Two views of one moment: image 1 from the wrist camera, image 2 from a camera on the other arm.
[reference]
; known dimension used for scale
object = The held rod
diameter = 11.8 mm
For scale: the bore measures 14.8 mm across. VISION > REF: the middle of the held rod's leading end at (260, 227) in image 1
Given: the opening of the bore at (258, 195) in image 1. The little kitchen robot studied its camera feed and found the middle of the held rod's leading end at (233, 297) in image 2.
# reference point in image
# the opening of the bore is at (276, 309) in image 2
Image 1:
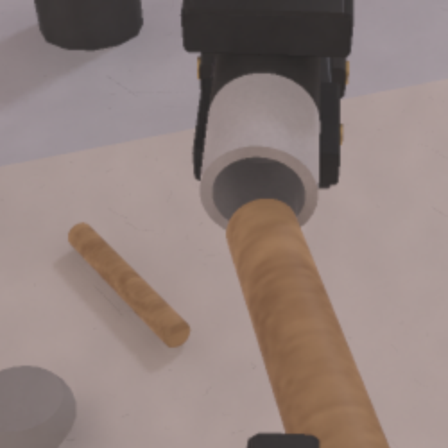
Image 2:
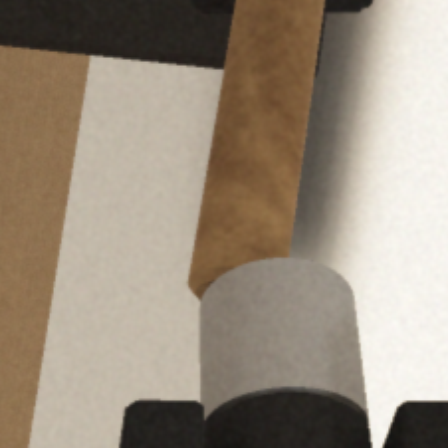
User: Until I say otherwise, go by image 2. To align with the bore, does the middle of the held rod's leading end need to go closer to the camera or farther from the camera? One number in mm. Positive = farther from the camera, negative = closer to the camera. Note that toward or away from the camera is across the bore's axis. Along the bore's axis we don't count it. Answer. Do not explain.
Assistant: +1

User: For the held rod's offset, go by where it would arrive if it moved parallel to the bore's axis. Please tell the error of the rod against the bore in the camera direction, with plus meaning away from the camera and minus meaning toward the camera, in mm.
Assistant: -1 mm
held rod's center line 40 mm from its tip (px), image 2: (276, 25)

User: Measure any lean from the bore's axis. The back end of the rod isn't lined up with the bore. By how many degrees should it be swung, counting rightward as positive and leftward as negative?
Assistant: -10.3°

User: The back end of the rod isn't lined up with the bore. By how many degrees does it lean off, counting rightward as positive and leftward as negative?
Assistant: +10.3°

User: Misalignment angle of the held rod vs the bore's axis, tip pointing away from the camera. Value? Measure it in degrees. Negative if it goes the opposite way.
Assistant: +13.7

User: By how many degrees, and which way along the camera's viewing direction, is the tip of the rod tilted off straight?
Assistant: 13.7° away from the camera

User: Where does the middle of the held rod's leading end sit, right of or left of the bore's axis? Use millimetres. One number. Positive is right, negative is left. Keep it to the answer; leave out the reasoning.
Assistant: -5
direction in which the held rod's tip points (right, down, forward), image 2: [-0.16, 0.95, -0.28]
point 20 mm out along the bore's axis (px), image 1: (252, 291)
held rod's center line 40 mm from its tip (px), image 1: (322, 401)
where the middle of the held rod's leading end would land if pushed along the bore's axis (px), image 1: (261, 220)
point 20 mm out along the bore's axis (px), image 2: (268, 189)
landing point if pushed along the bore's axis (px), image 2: (234, 307)

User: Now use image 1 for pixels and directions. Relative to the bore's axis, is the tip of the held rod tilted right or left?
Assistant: left

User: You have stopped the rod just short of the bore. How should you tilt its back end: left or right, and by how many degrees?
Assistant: Left, 14.0°
